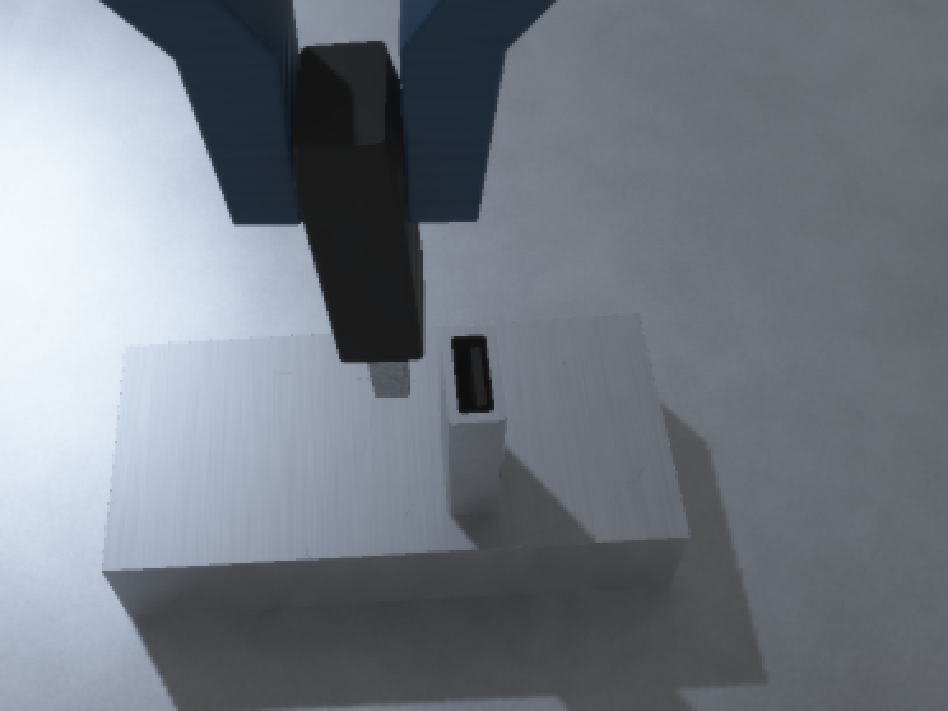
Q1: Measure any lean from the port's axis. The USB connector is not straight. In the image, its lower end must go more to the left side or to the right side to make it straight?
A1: left

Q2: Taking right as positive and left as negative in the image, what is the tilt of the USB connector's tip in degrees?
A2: 4°

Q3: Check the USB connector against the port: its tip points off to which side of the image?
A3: Right

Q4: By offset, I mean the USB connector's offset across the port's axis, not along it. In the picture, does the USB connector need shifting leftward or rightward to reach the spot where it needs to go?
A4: It needs shifting rightward.

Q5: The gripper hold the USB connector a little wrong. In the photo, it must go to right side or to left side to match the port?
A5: Right side

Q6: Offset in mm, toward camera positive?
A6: 5.0 mm

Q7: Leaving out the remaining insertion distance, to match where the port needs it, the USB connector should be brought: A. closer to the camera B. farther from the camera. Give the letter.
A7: B

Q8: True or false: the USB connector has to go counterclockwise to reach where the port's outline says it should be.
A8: True.

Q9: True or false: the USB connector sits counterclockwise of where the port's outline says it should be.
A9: False.

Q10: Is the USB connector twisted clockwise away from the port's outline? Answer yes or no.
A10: Yes
